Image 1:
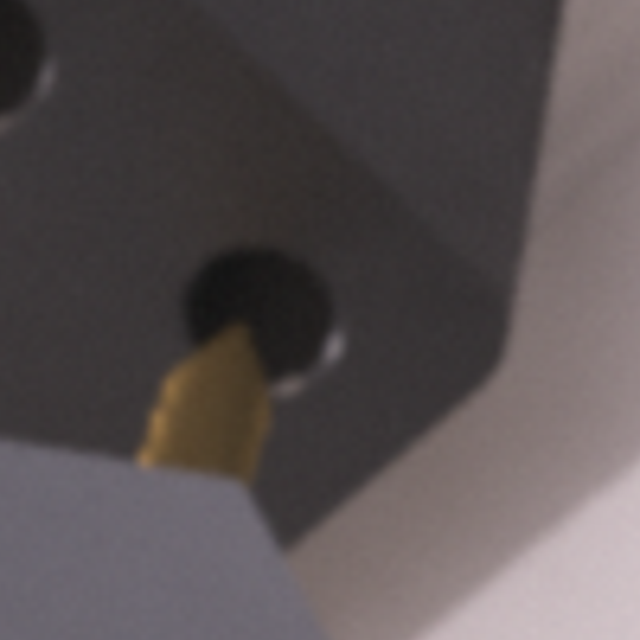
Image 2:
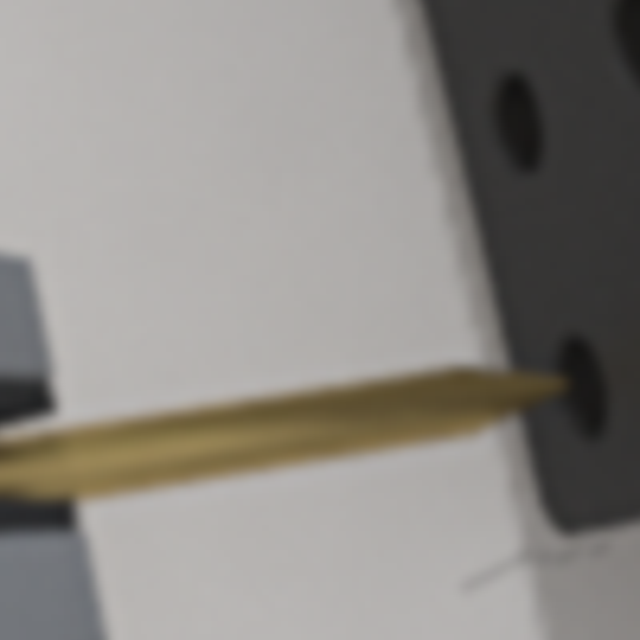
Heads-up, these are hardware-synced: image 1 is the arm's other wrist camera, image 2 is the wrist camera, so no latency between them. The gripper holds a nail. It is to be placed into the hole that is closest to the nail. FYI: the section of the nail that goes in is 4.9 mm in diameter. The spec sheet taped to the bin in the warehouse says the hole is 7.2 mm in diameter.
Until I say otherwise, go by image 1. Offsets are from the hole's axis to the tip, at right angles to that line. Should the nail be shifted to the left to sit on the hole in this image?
No
